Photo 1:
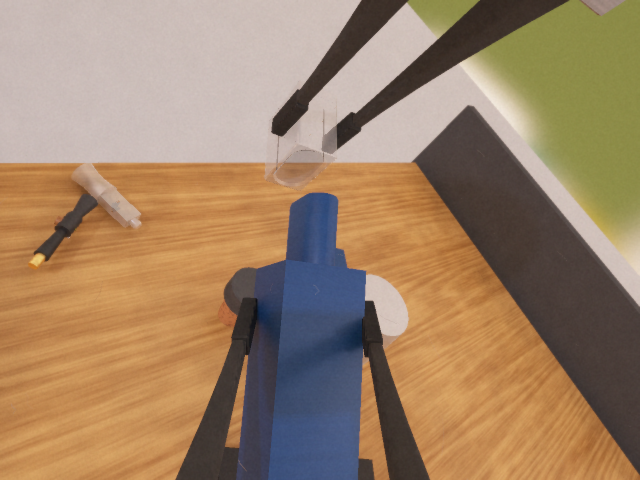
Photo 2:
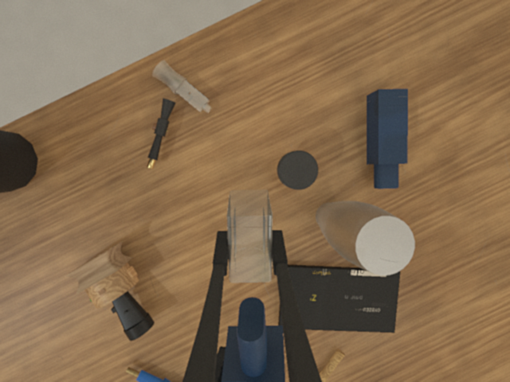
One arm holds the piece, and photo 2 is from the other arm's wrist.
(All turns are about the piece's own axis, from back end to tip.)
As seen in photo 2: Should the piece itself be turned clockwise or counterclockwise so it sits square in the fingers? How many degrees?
clockwise, 25°

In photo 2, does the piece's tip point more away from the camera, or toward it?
toward

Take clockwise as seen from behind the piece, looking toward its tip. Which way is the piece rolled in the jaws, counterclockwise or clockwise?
clockwise

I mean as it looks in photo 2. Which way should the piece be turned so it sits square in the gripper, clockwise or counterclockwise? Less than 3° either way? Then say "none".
clockwise
